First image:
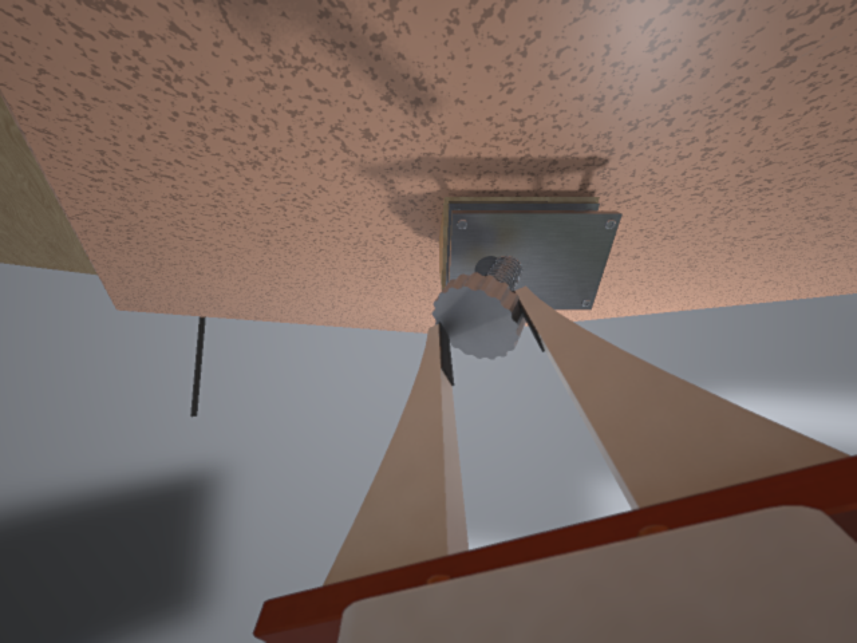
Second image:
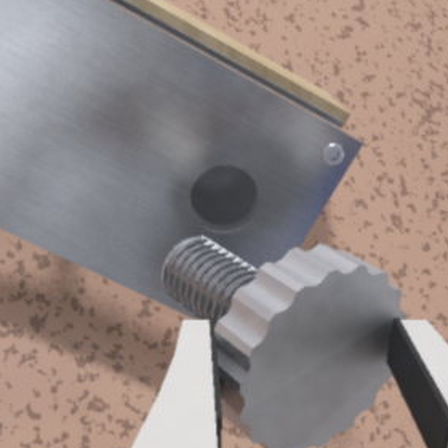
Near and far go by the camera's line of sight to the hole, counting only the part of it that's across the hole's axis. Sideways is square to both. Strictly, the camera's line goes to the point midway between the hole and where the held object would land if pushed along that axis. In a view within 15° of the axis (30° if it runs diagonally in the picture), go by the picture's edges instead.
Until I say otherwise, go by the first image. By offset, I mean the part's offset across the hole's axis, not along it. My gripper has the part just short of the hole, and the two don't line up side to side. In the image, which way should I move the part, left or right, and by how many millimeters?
Left, 9 mm

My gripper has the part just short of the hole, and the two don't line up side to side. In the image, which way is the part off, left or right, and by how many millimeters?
Right, 9 mm

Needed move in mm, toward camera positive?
-8 mm

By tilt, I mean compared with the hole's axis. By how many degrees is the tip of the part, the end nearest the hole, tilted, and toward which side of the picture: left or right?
31° to the right

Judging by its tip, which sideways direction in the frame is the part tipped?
Right
